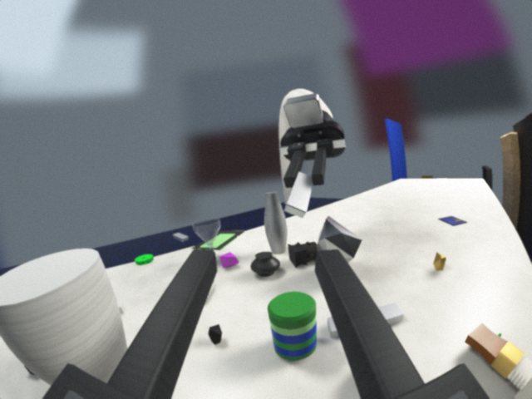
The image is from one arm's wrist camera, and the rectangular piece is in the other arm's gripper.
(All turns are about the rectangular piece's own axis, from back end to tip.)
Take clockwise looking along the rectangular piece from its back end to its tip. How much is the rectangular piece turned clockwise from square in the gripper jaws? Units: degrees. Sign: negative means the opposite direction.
-31.6

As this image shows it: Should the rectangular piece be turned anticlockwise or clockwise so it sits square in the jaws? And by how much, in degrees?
Anticlockwise, 31.6 degrees

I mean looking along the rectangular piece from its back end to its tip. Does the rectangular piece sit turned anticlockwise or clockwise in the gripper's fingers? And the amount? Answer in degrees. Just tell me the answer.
Anticlockwise, 31.6 degrees

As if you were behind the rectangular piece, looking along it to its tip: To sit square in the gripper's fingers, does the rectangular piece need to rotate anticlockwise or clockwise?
Clockwise
